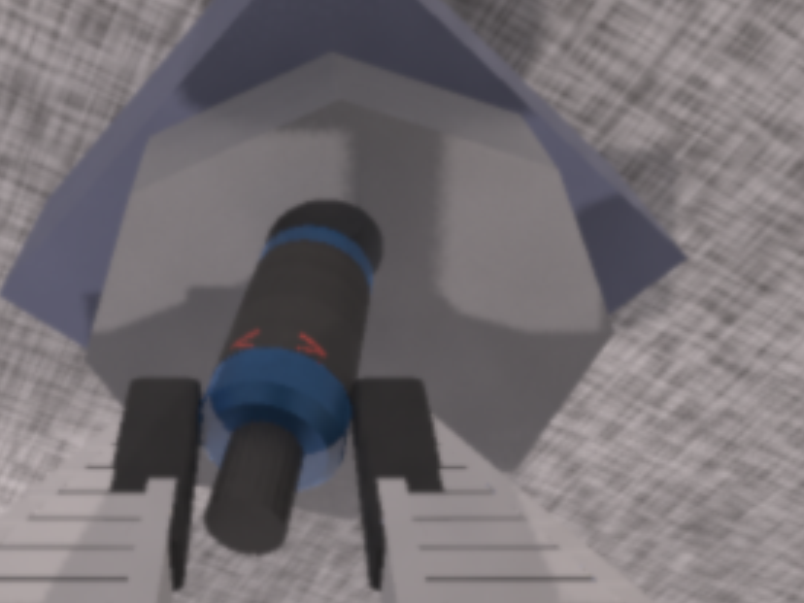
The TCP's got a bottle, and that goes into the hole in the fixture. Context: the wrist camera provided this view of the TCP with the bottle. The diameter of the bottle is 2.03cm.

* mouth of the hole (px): [324, 250]
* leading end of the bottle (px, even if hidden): [316, 269]
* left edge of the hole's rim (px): [264, 255]
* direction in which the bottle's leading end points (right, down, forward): [0.20, -0.49, 0.85]
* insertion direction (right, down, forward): [0.00, -0.50, 0.86]
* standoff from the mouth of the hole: 7.0 mm
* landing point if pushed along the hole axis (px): [314, 247]
